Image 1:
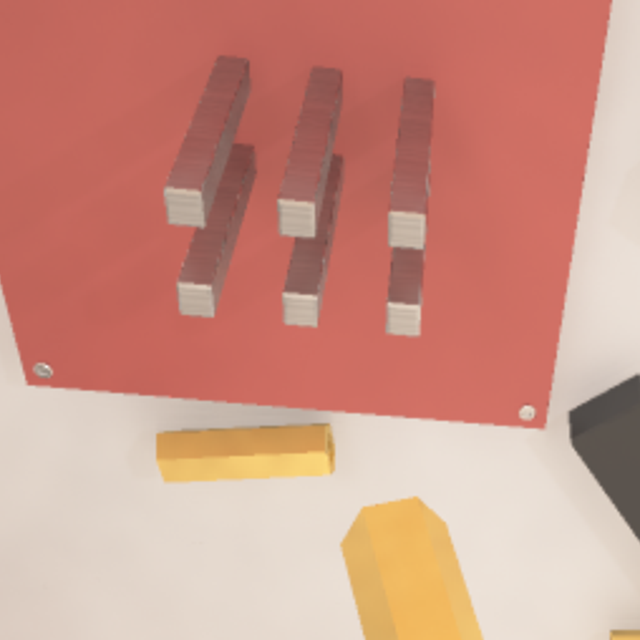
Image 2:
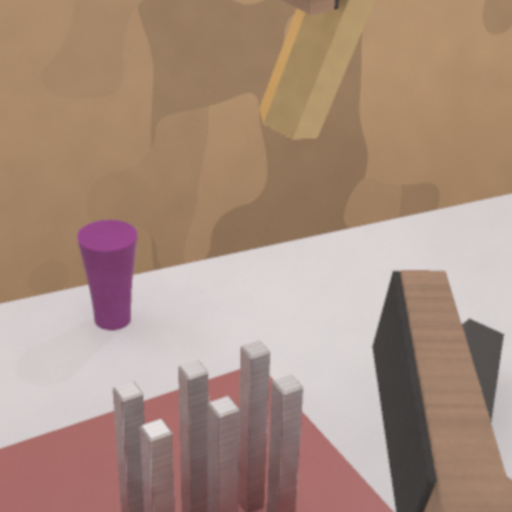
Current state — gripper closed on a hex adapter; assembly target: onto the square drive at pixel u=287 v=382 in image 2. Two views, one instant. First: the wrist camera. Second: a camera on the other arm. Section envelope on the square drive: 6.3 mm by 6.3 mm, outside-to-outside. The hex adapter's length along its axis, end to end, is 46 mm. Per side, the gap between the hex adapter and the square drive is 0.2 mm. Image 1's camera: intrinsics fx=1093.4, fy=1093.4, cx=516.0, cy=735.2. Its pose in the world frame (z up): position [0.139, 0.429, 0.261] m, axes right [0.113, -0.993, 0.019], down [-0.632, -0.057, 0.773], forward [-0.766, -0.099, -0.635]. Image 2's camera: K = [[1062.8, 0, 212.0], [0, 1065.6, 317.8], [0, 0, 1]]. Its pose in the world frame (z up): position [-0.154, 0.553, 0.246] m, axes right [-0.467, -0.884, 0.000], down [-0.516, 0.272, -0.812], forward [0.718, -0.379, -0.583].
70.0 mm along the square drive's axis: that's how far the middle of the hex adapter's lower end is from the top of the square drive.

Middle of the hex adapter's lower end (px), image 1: x=393, y=531
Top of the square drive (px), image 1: x=403, y=321
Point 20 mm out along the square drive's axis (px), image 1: x=397, y=381
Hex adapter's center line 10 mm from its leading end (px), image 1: x=408, y=586
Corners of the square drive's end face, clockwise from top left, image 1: x=389, y=306, x=417, y=309, x=416, y=335, x=388, y=333
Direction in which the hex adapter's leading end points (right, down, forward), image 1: [-0.27, -0.84, 0.47]
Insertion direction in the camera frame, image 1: [-0.02, -0.77, 0.63]
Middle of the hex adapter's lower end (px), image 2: x=287, y=124
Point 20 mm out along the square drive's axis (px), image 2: x=291, y=320
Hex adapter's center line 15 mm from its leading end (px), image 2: x=311, y=64
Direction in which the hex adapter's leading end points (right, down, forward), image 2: [-0.31, 0.77, 0.56]
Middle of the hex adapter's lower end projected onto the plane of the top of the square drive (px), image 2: x=277, y=364
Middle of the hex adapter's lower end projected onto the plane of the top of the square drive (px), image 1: x=413, y=281

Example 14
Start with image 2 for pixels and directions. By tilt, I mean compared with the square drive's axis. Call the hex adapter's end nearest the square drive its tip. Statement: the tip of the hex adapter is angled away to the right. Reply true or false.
false

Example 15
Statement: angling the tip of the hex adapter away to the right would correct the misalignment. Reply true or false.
true

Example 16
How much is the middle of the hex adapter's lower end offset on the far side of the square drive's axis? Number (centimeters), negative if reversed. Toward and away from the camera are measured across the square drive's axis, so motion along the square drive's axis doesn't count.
+0.8

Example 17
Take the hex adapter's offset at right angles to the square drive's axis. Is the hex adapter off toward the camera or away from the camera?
away from the camera

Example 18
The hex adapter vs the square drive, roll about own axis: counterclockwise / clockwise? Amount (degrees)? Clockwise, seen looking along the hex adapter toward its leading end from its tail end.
7° counterclockwise

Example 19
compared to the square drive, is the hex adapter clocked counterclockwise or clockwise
counterclockwise

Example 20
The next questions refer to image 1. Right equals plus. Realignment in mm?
-1 mm

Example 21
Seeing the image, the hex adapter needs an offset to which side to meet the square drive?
The left
